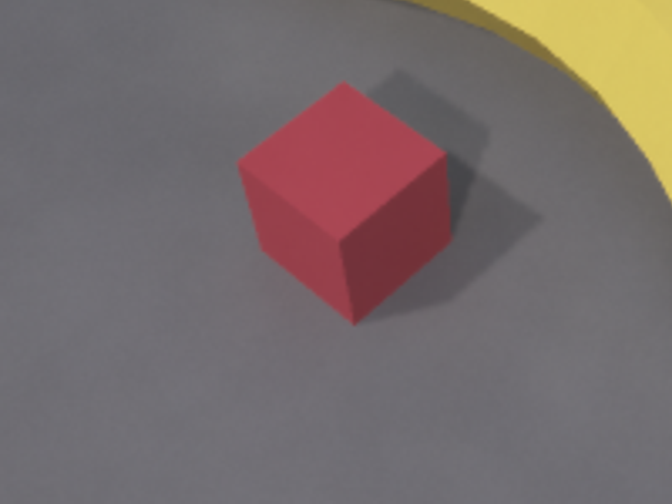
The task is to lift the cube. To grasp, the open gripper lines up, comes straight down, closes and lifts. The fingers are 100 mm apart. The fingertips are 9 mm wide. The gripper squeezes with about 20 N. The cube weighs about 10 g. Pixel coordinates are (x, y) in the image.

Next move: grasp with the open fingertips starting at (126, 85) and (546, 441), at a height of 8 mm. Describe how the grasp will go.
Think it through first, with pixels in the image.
Way in: clear.
The fingers overlap it by 14 mm from their tips.
Width at the pads: 22 mm
Once gripped, the pads press on it head-on.
Weight: about 10 g
Center of mass: (349, 203), 9 mm horizontally from the middle of where it's gripped
The pads can hold that.
Answer: It's held firmly, and lifts cleanly.
